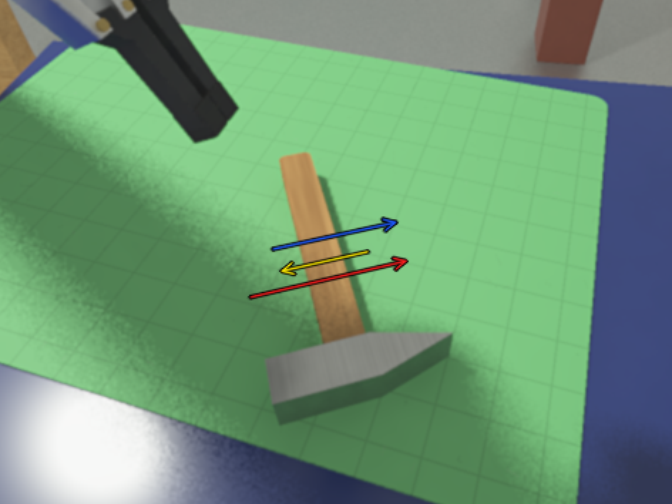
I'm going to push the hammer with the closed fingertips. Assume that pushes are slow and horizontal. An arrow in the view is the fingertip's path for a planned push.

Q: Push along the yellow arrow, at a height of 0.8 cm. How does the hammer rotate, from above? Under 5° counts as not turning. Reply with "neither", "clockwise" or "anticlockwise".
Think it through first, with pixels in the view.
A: The push goes from (367, 251) to (282, 271).
In the view, it goes mostly left.
The center of mass is at (343, 357). Projected to the push's height, it's at (343, 362).
The push's line passes above the center of mass.
Pushing left, above the center of mass, turns it counterclockwise.
Answer: anticlockwise
